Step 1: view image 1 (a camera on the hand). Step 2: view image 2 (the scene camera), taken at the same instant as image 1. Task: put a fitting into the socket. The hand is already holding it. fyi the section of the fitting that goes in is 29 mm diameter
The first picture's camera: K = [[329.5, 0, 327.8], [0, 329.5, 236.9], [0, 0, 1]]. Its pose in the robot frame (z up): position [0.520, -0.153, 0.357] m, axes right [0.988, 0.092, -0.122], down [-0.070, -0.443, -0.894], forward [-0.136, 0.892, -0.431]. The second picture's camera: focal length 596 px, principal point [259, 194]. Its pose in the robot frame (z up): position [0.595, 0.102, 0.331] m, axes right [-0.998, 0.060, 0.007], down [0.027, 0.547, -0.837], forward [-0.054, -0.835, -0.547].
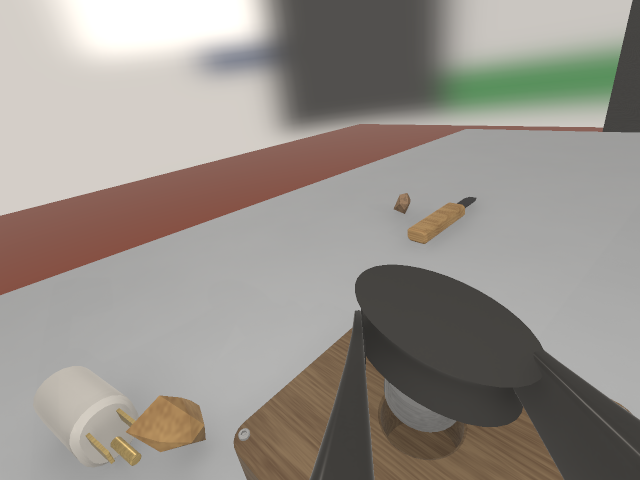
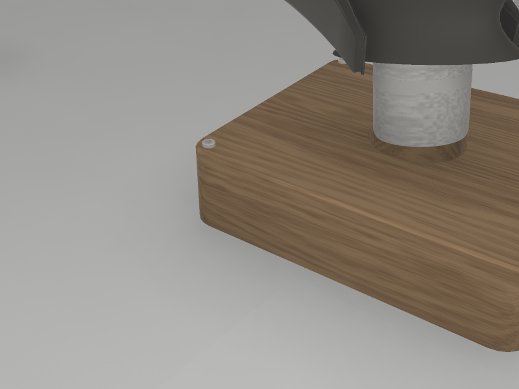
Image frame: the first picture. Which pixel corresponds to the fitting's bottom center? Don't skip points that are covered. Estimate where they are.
[422, 393]

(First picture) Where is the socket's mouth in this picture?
[421, 415]

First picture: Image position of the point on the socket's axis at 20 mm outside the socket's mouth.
[420, 377]

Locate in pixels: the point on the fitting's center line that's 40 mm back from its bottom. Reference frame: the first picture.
[435, 326]

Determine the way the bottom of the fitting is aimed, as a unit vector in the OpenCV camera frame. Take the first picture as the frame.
[0.07, 0.80, 0.60]

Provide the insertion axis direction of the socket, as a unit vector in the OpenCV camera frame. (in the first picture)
[0.12, 0.89, 0.43]

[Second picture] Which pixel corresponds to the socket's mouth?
[416, 138]

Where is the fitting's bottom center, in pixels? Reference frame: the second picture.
[419, 132]

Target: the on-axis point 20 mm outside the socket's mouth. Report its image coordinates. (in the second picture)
[426, 81]

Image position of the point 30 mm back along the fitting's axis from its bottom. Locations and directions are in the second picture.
[422, 36]

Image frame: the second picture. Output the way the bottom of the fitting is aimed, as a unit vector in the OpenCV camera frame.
[0.08, 0.92, 0.39]

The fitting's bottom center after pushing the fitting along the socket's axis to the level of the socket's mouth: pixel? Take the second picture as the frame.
[417, 146]

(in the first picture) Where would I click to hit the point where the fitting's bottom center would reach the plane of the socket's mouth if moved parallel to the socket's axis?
[422, 402]

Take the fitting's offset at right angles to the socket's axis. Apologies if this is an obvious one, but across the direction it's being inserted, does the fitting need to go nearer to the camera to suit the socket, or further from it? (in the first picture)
nearer

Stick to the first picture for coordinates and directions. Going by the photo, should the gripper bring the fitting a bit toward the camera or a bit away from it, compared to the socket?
A bit toward the camera, 6 mm.

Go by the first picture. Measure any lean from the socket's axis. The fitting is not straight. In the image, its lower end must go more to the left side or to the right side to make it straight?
right

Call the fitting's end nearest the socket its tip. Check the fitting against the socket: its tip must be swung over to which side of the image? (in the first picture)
Right

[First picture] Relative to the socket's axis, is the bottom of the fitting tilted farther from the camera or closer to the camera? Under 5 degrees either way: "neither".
farther

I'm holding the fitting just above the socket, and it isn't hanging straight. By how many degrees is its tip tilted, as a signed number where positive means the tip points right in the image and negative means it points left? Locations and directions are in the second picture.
7.6°

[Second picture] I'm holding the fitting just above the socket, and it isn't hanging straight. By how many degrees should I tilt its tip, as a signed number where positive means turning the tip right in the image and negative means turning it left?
-7.6°

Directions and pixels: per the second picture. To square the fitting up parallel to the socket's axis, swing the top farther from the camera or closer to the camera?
closer

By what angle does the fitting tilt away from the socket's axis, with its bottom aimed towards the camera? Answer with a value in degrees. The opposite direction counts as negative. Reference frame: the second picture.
8.6
